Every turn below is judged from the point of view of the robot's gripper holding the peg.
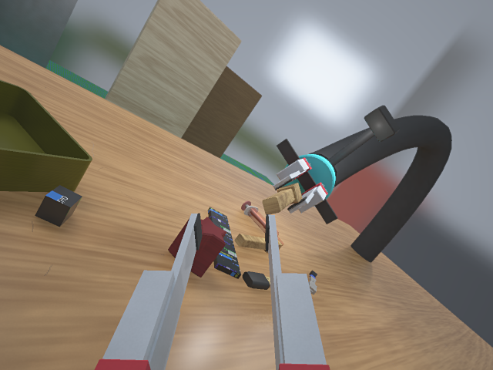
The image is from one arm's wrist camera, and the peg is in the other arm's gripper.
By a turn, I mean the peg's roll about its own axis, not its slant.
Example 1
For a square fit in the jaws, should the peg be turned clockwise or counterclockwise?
Clockwise
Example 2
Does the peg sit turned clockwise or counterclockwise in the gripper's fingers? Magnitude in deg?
17.2 deg counterclockwise
